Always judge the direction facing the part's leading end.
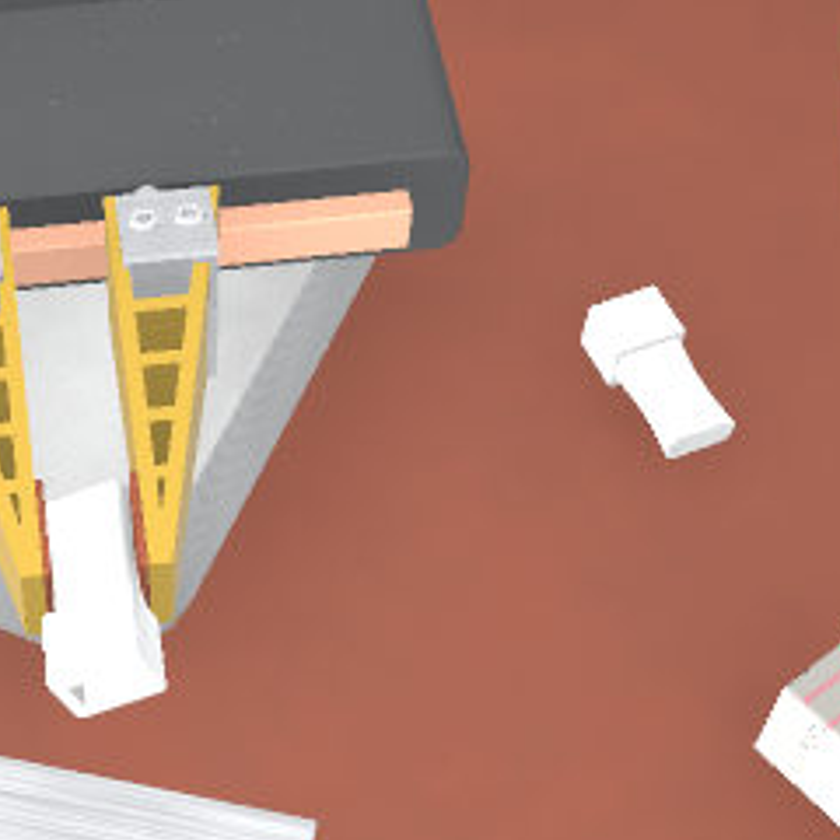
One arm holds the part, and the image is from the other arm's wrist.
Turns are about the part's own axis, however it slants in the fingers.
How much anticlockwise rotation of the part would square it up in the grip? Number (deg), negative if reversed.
-24
